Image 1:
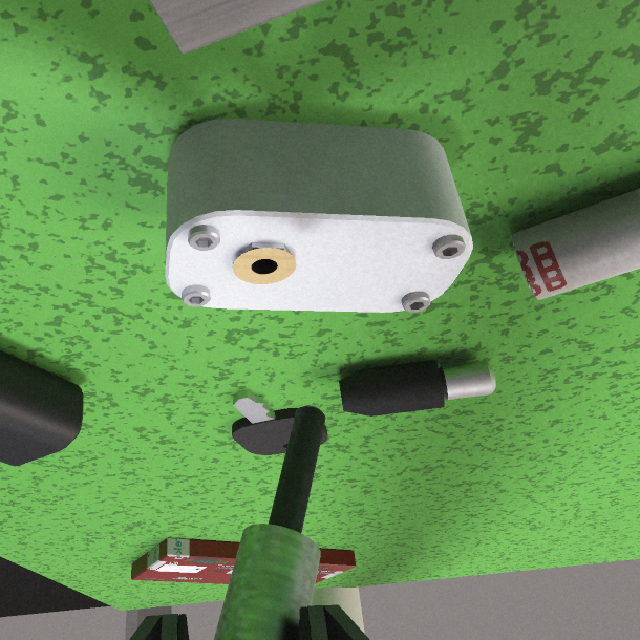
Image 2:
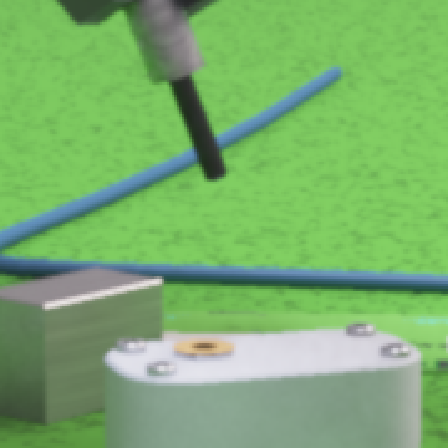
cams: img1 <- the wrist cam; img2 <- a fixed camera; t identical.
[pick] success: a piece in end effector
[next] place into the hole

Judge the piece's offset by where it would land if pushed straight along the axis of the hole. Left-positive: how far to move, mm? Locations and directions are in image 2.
2 mm

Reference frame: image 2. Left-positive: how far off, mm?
-2 mm

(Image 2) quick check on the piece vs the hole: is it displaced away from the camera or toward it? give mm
away from the camera, 5 mm

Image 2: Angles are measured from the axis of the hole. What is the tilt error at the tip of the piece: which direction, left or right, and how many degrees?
Right, 20°

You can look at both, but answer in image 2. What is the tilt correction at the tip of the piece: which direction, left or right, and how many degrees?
Left, 20°
